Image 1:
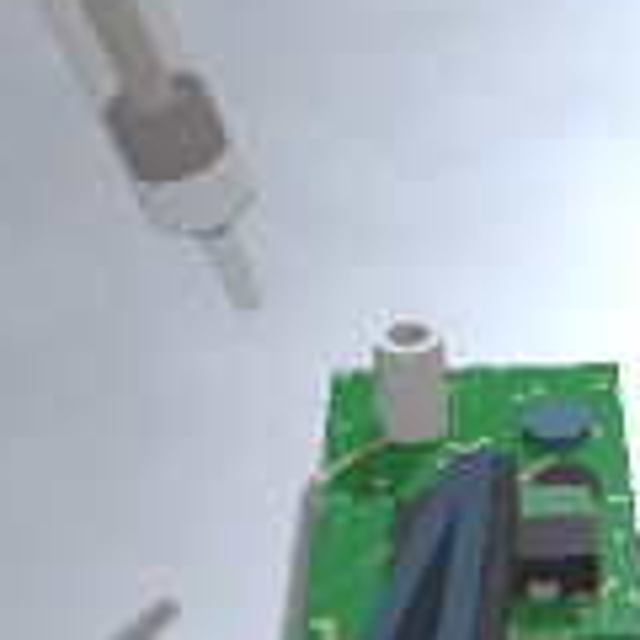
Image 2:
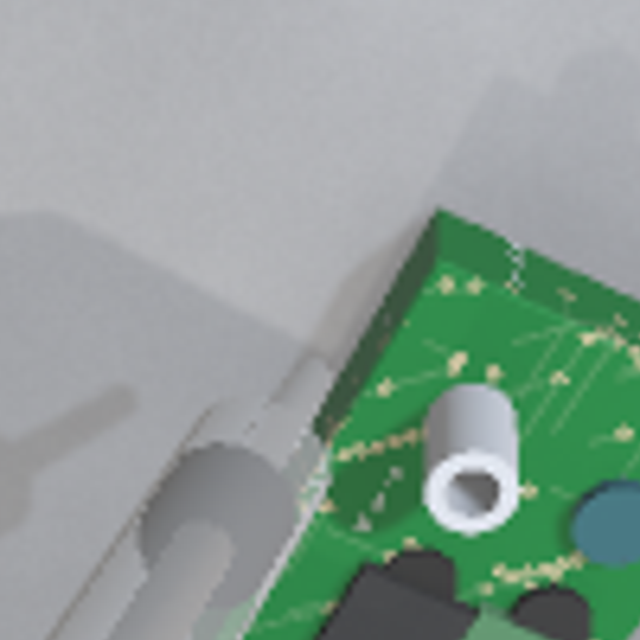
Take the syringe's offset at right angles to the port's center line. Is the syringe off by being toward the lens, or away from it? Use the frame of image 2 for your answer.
Toward the lens, 11.3 mm.
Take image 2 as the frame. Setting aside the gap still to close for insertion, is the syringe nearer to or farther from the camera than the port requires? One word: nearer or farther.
nearer
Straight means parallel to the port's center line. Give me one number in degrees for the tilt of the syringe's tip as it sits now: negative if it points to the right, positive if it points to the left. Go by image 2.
-15°
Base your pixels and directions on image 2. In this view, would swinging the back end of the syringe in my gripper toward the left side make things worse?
Yes
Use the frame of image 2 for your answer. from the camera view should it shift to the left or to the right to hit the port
to the right
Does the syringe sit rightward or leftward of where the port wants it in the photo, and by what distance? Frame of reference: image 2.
Leftward, 12.6 mm
